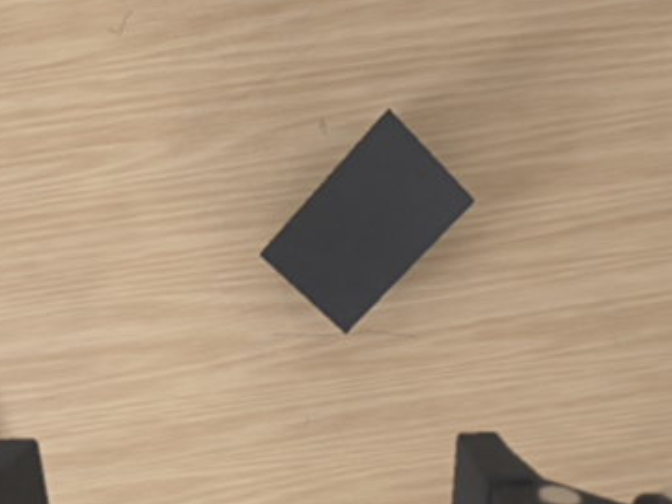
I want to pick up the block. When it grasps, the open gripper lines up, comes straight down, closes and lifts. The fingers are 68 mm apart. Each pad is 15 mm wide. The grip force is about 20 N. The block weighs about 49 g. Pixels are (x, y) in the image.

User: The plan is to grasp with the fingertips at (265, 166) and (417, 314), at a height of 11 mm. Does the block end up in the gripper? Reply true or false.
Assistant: true
